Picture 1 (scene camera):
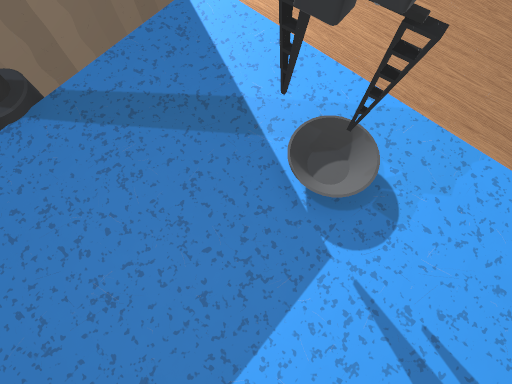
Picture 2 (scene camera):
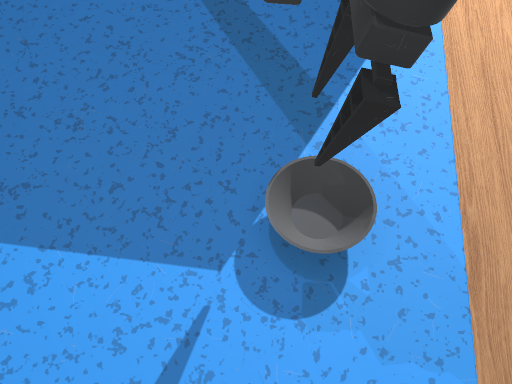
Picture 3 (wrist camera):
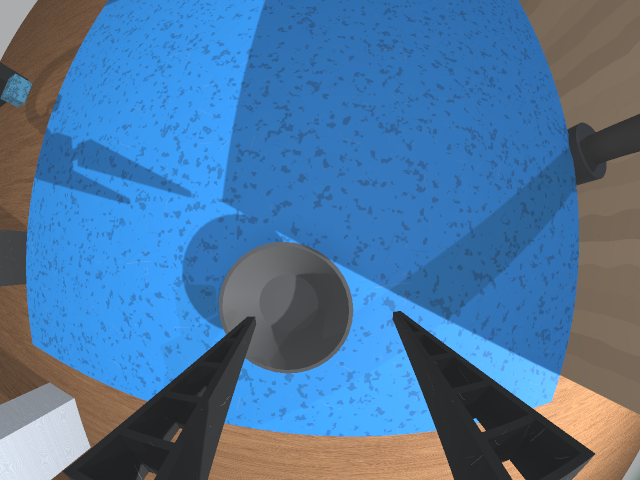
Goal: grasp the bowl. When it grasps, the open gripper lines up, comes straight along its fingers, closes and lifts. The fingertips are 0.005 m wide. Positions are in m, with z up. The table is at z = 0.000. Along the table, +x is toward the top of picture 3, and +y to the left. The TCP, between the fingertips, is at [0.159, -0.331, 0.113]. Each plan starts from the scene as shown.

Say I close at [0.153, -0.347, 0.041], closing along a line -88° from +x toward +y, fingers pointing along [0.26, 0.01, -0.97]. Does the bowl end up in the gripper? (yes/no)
no

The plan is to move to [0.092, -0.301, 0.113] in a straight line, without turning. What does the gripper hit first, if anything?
Nothing

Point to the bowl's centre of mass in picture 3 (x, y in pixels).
[286, 306]

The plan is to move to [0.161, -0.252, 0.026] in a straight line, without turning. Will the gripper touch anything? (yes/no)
no

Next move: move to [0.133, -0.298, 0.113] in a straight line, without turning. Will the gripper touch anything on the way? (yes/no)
no
